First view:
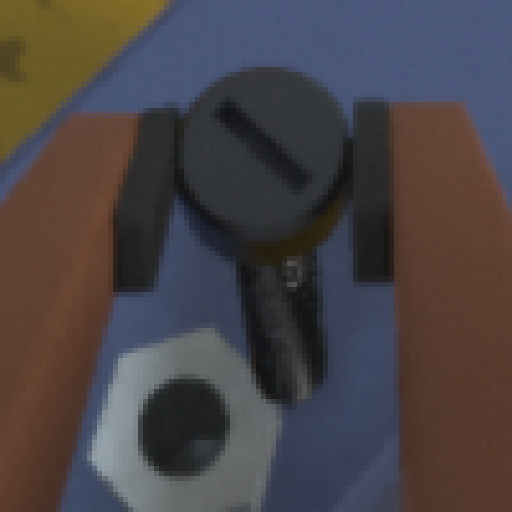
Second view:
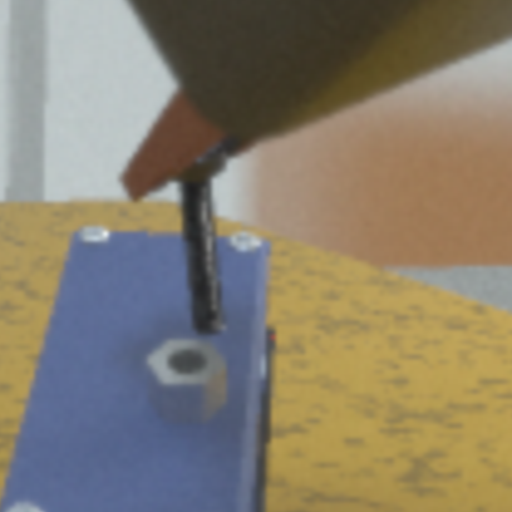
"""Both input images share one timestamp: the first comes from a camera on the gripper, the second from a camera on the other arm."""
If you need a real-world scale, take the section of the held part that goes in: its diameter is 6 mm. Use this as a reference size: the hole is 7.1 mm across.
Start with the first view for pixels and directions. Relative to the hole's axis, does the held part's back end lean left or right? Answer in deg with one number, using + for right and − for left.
-0.9
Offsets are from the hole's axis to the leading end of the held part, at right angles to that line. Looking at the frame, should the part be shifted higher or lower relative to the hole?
Lower
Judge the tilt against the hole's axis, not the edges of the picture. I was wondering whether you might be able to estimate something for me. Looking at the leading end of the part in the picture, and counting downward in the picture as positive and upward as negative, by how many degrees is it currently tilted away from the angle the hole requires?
+6.9°
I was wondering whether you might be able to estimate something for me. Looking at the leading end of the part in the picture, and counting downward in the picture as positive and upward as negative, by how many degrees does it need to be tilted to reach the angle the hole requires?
-6.9°
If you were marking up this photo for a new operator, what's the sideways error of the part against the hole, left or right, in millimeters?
Right, 8.0 mm
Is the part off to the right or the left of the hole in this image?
The right
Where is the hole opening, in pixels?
(183, 427)
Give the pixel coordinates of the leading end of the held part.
(289, 367)
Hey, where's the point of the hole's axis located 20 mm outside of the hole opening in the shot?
(159, 361)
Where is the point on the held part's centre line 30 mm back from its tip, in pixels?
(268, 194)
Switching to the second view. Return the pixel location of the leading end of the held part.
(208, 328)
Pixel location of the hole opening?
(186, 361)
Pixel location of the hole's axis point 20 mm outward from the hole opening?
(186, 269)
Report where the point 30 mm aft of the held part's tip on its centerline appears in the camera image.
(194, 180)
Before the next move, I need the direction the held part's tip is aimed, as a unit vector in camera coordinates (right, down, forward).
[0.11, 0.81, 0.57]
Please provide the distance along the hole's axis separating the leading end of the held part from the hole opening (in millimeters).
1.6 mm
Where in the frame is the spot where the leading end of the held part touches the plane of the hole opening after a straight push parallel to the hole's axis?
(208, 335)
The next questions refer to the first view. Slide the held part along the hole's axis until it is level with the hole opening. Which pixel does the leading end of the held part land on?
(290, 372)
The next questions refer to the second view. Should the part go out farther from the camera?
No
